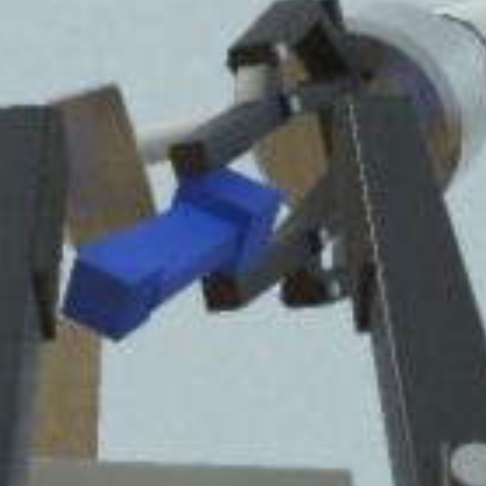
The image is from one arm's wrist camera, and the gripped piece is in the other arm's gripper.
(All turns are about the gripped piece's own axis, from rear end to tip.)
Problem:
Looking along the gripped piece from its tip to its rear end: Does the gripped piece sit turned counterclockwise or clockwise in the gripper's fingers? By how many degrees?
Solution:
32 degrees clockwise
